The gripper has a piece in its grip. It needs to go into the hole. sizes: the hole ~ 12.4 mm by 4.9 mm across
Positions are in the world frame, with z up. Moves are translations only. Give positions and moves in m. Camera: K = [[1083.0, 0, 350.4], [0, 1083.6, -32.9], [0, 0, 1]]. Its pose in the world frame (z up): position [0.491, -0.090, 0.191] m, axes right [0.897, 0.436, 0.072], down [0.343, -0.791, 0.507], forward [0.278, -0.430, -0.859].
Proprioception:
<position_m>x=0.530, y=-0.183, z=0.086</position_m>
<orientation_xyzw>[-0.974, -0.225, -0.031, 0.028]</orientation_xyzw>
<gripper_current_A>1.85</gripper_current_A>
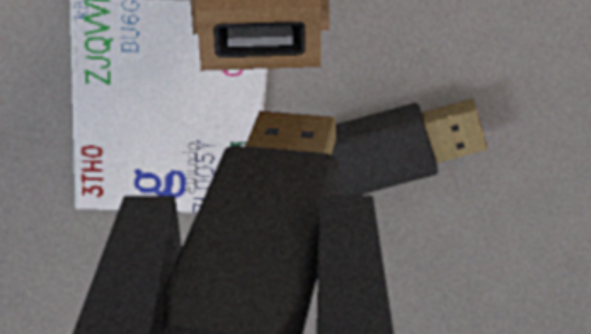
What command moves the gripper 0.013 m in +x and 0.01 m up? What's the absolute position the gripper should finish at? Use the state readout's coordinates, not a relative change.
x=0.543, y=-0.183, z=0.096
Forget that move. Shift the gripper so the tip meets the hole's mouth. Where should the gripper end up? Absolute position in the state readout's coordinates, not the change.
x=0.519, y=-0.173, z=0.083
